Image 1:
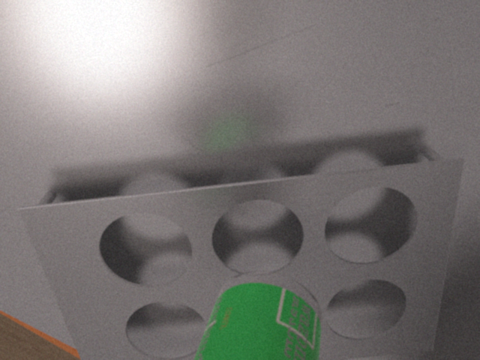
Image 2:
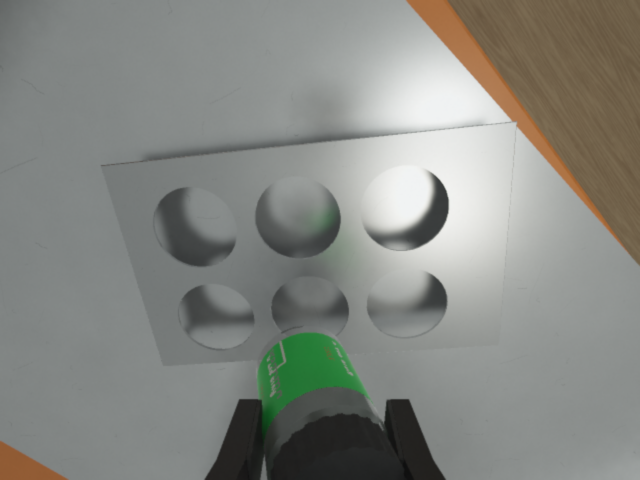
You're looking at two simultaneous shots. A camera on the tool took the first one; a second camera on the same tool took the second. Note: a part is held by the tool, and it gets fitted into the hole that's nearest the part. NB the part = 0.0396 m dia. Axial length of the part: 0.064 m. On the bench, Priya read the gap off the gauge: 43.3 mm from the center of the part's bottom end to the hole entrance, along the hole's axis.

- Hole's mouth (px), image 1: [257, 240]
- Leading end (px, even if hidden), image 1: [269, 306]
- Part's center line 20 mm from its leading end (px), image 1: [259, 351]
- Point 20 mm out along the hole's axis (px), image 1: [261, 267]
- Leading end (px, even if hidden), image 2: [300, 363]
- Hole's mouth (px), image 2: [309, 311]
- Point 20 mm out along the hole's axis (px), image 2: [307, 332]
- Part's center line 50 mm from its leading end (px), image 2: [330, 459]
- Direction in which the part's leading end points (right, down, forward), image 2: [-0.24, -0.27, 0.93]
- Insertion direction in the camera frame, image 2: [0.04, -0.34, 0.94]
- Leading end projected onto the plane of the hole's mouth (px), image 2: [307, 311]
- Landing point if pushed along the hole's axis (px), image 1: [260, 240]

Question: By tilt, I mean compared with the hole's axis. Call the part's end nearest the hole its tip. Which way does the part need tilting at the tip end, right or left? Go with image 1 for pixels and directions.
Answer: Left

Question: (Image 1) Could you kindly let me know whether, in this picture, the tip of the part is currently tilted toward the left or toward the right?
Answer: The tip is tilted toward the right.

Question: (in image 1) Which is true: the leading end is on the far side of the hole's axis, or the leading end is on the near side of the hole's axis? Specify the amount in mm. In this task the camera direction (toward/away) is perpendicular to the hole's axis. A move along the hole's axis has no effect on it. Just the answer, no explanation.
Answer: Far side, 0.3 mm
